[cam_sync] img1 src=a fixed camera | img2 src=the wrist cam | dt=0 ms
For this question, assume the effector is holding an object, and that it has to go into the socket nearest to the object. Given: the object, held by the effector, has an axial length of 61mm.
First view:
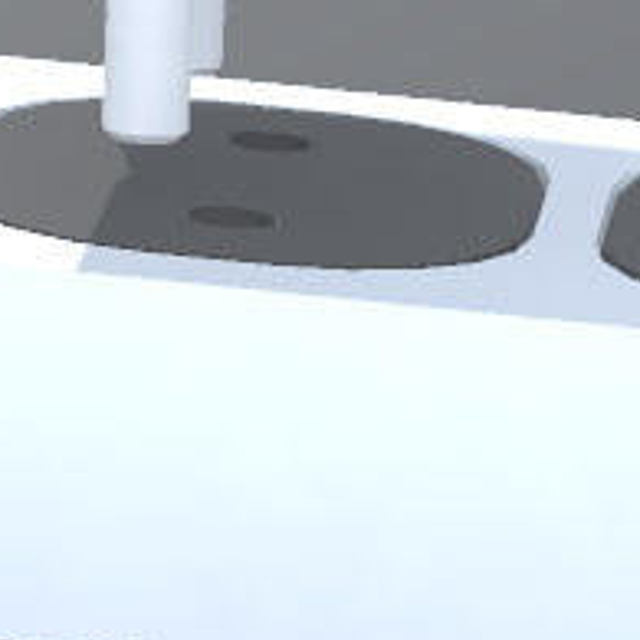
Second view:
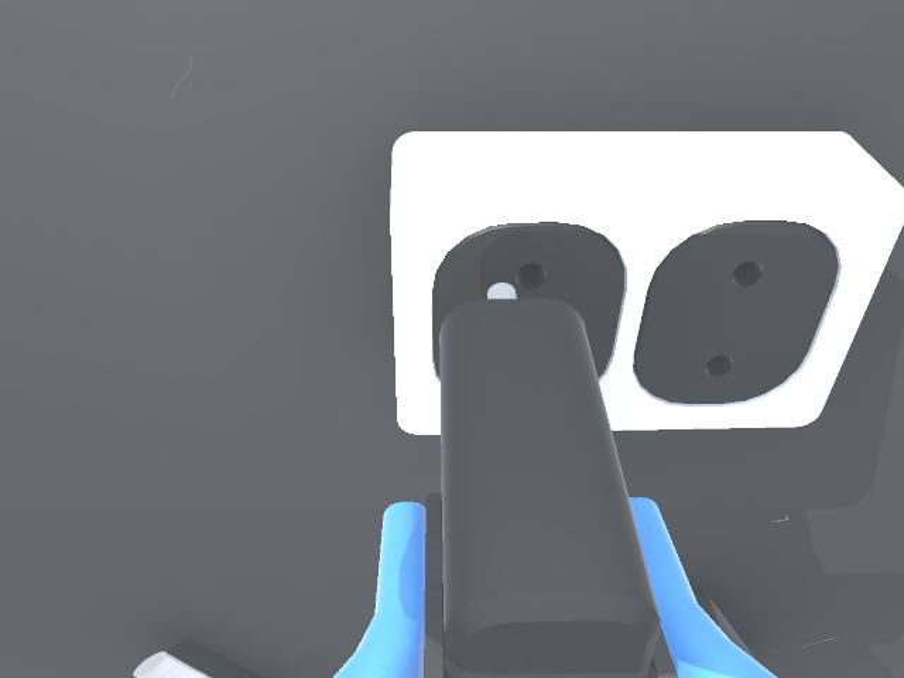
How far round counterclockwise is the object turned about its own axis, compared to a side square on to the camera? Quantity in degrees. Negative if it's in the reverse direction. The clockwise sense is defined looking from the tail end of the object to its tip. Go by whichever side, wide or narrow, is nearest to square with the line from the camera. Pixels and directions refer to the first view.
-5

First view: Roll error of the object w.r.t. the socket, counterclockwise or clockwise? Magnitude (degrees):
counterclockwise, 1°

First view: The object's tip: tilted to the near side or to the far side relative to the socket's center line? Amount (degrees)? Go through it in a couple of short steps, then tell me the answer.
If it were straight, the object would be seen about 78° from end-on
It's seen about 79° from end-on
Its tail end leans 79 - 78 = 1° to the far side, so its tip points to the near side
Final answer: near side, 1°

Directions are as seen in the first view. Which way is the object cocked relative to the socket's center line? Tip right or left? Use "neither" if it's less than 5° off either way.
neither
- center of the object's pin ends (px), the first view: (162, 103)
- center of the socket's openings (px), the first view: (250, 178)
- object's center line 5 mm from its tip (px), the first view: (166, 9)
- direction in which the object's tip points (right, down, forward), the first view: [-0.08, 0.96, 0.28]
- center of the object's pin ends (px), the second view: (499, 342)
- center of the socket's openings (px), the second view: (526, 325)
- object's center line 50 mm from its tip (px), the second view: (531, 627)
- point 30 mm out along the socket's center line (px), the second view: (553, 464)
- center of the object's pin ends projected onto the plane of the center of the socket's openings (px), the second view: (496, 328)
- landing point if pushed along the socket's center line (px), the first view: (158, 171)

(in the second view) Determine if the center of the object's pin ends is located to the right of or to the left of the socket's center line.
left

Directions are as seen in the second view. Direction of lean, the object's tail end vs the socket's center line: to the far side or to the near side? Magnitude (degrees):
near side, 1°

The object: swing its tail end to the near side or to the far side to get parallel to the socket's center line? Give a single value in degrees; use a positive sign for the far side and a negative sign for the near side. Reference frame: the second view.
+1
